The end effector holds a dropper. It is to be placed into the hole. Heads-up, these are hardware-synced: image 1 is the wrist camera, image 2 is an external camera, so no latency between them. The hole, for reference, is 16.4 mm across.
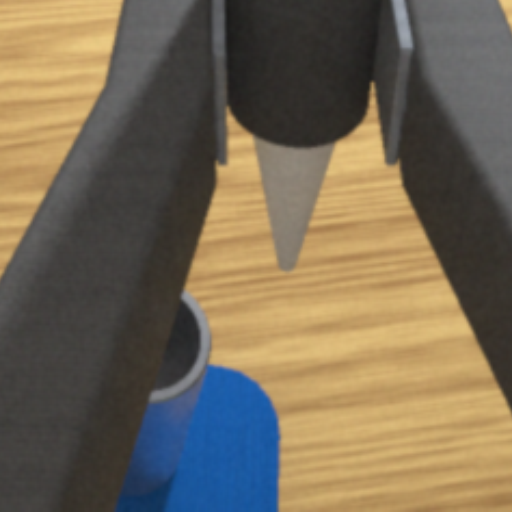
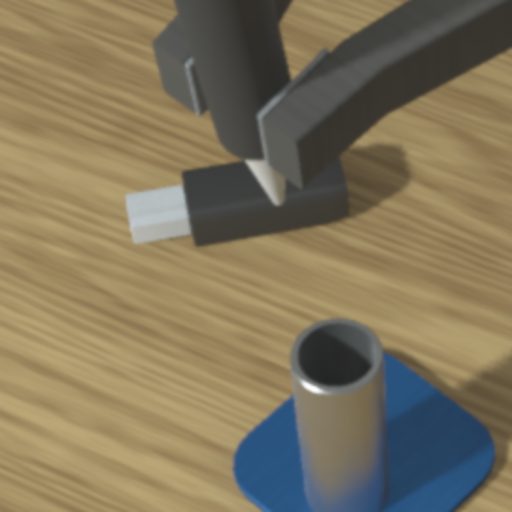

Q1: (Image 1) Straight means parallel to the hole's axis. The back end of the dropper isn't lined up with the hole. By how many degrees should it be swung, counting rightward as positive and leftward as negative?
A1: +9°

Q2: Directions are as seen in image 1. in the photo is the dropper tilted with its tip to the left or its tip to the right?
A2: right

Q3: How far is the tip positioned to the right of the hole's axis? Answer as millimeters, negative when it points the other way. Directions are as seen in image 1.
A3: 15.6

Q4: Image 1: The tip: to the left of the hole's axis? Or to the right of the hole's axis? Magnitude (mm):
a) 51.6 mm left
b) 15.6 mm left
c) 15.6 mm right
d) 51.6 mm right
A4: c

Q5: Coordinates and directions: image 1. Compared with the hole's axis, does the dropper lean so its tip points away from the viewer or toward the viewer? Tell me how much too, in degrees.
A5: Toward, 10°

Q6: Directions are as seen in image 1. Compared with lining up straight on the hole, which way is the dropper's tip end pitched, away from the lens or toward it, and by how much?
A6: Toward the lens, 10°
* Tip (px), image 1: (286, 264)
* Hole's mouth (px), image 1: (147, 336)
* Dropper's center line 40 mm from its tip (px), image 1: (300, 26)
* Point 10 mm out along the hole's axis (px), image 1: (151, 311)
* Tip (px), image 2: (278, 200)
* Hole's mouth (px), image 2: (336, 354)
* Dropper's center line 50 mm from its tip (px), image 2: (242, 65)
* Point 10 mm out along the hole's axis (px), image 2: (334, 326)
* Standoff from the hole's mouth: 35.9 mm
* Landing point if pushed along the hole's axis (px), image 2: (291, 309)
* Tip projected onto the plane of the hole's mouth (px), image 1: (248, 364)

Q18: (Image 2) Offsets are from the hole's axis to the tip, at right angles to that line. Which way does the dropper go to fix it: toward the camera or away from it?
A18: Toward the camera, 13.1 mm.

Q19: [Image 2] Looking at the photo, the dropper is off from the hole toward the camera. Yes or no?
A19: No
